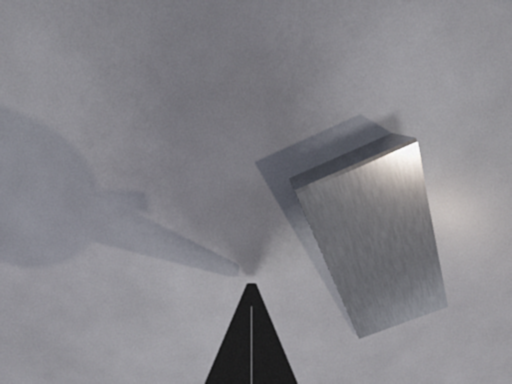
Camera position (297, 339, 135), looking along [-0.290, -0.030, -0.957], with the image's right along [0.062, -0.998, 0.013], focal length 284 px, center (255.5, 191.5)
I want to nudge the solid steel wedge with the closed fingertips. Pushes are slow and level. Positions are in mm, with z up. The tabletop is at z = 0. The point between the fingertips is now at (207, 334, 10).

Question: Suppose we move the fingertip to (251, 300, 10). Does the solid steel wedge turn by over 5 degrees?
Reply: Yes.

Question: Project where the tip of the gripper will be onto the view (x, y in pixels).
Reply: (329, 213)

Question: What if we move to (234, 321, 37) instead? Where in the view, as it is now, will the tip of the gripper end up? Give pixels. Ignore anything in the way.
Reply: (288, 274)
